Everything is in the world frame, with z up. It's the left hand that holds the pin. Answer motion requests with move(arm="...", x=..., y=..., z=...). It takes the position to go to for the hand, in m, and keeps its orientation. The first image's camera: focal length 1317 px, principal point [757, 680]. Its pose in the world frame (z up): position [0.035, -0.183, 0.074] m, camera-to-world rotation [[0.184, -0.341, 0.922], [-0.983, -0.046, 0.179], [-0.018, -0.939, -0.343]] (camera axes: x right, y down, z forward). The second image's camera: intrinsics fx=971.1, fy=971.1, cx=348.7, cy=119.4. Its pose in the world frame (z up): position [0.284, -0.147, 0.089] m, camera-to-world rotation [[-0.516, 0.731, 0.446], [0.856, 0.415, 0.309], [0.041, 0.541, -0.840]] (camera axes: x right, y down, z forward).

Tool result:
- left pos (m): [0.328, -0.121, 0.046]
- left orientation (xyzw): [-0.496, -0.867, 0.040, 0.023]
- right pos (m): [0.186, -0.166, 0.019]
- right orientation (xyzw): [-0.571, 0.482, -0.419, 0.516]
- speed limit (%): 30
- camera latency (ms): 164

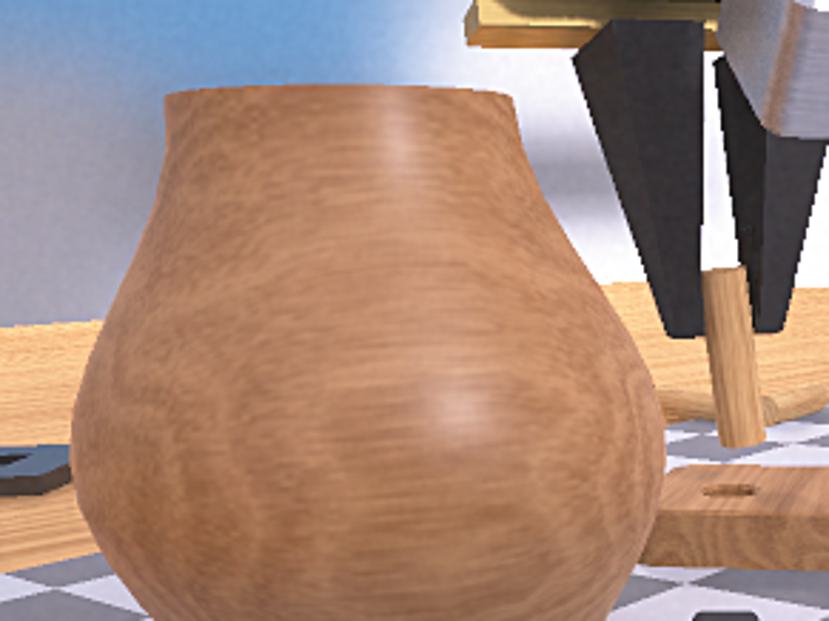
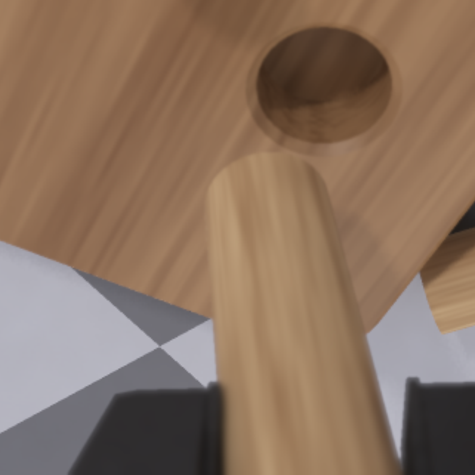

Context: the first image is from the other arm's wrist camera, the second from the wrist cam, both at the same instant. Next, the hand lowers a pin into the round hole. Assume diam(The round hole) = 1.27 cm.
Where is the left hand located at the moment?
[0.328, -0.121, 0.046]
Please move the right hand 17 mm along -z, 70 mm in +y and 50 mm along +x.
move(arm="right", x=0.236, y=-0.096, z=0.002)
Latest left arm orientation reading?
[-0.496, -0.867, 0.040, 0.023]
